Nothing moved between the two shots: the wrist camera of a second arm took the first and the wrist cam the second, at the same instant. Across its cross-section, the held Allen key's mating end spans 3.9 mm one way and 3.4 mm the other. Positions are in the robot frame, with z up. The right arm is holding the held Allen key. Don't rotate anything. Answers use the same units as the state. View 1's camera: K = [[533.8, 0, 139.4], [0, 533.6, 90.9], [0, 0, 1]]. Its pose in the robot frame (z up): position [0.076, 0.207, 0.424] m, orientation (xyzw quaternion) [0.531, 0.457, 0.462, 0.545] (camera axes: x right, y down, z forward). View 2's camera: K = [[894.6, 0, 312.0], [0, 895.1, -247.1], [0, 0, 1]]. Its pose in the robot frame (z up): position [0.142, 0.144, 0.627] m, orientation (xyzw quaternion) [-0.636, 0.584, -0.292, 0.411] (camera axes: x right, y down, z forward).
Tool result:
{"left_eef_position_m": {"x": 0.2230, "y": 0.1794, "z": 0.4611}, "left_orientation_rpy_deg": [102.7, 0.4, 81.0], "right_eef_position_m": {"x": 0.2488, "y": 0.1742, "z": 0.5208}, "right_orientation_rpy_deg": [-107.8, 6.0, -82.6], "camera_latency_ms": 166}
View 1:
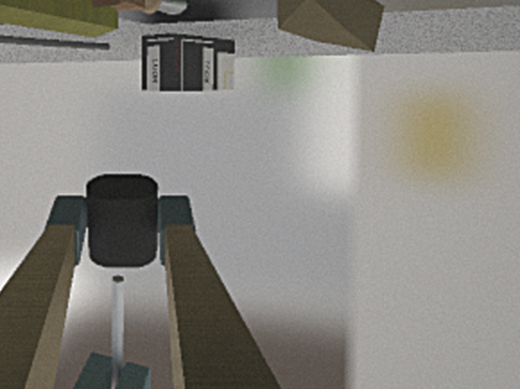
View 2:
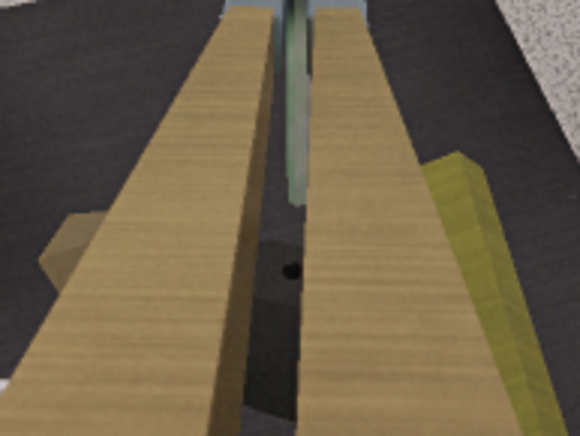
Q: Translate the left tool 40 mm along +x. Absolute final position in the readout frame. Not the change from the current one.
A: {"x": 0.2630, "y": 0.1794, "z": 0.4611}
